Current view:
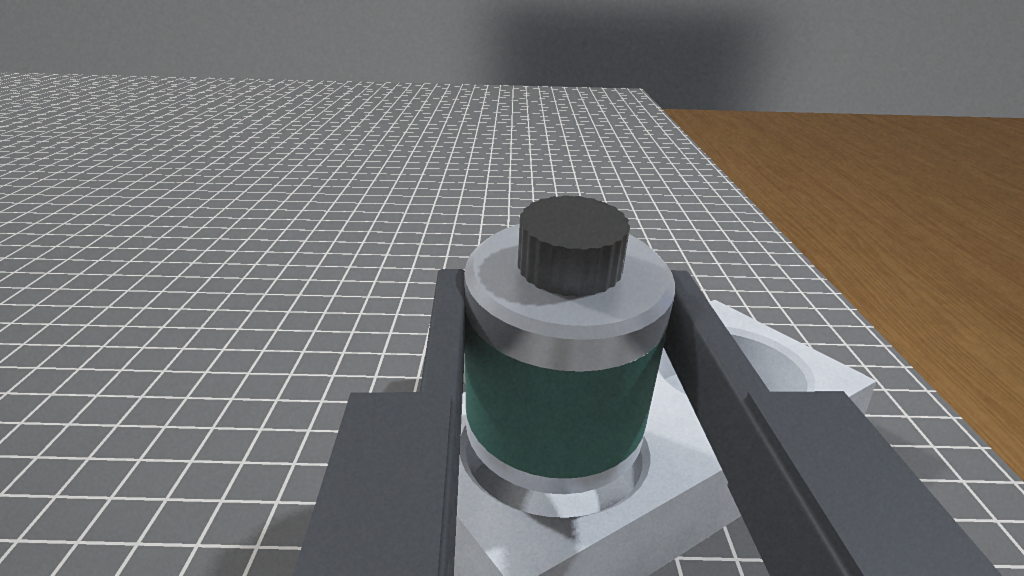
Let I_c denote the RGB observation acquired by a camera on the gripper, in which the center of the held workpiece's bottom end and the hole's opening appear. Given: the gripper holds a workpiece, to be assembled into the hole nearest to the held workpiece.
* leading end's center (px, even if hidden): x=553, y=425
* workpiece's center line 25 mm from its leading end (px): x=560, y=358
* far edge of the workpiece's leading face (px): x=557, y=372
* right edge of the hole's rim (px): x=643, y=452
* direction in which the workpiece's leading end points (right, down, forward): [-0.03, 0.82, 0.57]
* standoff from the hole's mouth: 11.1 mm
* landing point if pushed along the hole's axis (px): x=551, y=456
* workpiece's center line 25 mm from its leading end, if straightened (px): x=558, y=349

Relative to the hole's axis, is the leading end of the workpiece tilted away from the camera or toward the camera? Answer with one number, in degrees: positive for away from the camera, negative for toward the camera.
8.0

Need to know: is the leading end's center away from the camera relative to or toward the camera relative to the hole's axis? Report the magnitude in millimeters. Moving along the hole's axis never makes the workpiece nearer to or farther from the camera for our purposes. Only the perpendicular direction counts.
5.2 mm toward

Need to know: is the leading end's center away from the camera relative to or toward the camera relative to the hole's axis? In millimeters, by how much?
5.2 mm toward
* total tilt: 8.1°
